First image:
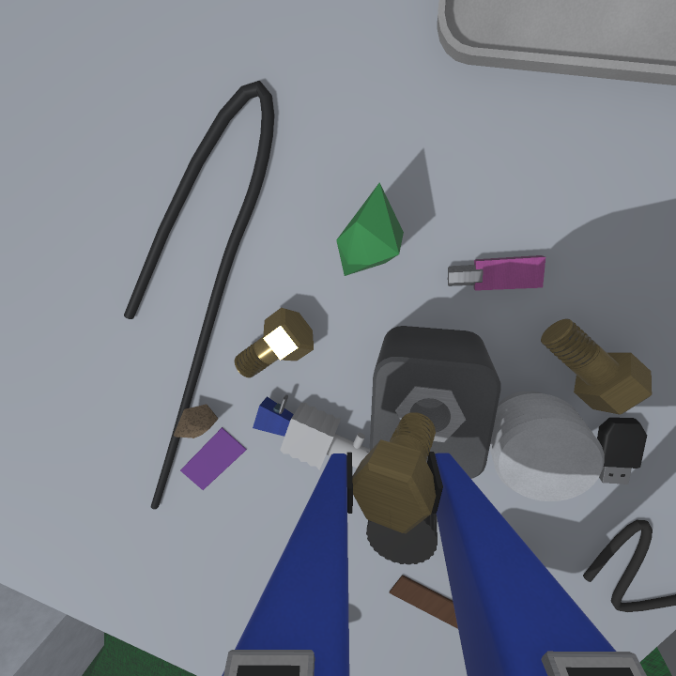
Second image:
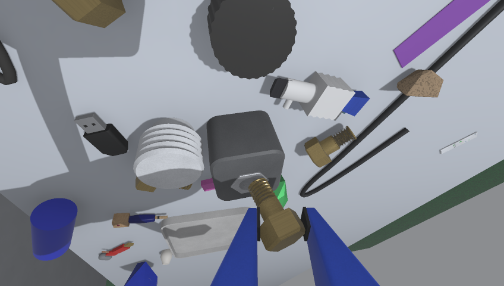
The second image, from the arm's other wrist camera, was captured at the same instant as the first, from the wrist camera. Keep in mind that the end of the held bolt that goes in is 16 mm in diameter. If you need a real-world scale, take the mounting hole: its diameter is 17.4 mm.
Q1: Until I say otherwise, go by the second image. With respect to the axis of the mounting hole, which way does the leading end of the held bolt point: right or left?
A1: Left
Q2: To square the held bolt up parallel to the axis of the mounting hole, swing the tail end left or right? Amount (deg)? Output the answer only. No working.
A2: Left, 12 degrees
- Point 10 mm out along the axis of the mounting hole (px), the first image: (430, 429)
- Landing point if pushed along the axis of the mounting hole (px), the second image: (256, 180)
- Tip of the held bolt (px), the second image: (257, 184)
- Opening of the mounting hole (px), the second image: (250, 184)
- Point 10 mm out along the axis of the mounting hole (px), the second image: (252, 195)
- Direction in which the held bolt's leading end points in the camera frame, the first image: [0.43, -0.34, 0.84]
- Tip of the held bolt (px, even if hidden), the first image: (417, 427)
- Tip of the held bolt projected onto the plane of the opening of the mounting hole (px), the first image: (417, 422)
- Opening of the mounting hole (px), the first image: (429, 415)
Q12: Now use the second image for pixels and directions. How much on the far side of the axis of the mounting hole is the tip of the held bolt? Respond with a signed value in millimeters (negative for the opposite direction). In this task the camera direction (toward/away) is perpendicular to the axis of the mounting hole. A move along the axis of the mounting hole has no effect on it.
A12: -3.6
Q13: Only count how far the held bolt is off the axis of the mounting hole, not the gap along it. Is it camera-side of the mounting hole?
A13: Yes.
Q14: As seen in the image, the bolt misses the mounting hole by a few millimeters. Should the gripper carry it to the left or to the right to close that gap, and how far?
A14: To the left, 5.3 mm
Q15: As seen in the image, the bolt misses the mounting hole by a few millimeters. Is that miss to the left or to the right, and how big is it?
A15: To the right, 5.3 mm
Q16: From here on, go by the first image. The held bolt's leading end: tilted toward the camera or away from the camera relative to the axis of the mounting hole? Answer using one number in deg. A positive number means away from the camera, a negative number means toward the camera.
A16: -1
